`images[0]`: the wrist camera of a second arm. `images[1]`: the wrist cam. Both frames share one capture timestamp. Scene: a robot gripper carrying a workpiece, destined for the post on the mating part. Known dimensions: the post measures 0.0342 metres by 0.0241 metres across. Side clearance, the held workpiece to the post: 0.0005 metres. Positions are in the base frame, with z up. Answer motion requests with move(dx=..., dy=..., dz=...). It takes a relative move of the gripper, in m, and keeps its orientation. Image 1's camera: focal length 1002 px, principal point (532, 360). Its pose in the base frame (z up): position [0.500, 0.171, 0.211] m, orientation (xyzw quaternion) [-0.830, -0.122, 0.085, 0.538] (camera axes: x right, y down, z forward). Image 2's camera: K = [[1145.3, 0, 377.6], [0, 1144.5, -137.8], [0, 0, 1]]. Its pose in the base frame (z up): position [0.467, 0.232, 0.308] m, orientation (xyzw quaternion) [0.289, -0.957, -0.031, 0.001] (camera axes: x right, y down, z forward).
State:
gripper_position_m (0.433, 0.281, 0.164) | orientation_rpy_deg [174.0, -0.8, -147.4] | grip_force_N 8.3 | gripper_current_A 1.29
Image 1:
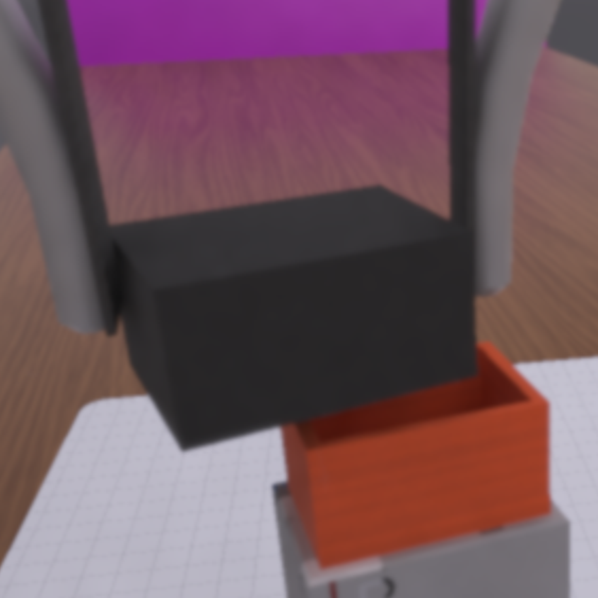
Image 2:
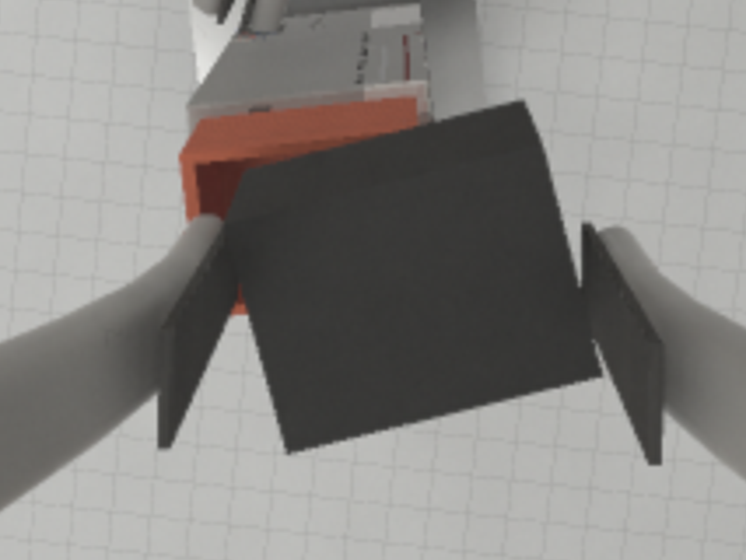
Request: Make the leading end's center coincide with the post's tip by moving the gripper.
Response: move(dx=0.012, dy=0.009, dz=-0.005)
